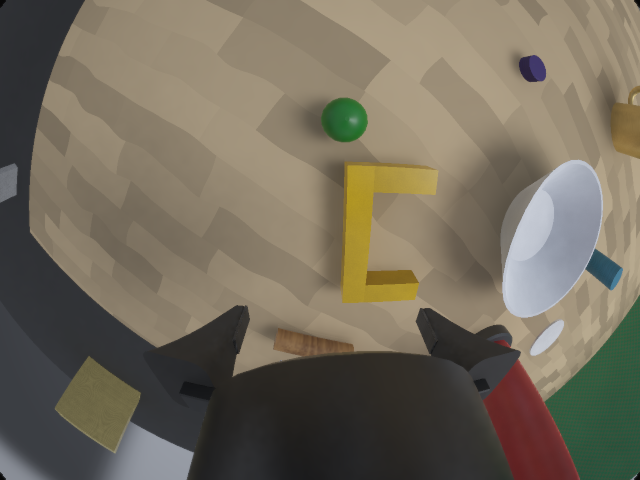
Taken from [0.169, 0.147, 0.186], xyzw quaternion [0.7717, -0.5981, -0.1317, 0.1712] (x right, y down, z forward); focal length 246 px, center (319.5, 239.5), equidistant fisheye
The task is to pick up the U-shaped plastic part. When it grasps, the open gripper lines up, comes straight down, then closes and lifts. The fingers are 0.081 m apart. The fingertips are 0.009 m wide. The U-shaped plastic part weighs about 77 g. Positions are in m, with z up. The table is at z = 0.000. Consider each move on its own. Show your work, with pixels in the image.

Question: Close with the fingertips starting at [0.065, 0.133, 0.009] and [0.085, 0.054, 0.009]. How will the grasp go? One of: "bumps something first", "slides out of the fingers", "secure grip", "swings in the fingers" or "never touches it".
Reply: Open fingertips: [306, 263] and [400, 263]
Their height above the table: 0.009 m
Way in: clear.
The fingers overlap it by 0.013 m from their tips.
Width at the pads: 0.018 m
Once gripped, the pads press on it head-on.
Weight: about 77 g
Center of mass: [374, 236], 0.029 m horizontally from the middle of where it's gripped
The pads can hold that.
Answer: secure grip

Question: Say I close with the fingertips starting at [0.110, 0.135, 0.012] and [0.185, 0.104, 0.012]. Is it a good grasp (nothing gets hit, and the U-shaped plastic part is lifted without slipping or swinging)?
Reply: Open fingertips: [316, 215] and [385, 128]
Their height above the table: 0.012 m
Way in: clear.
The fingers overlap it by 0.010 m from their tips.
They meet a corner or a slope.
That's too steep for friction to hold.
Answer: No
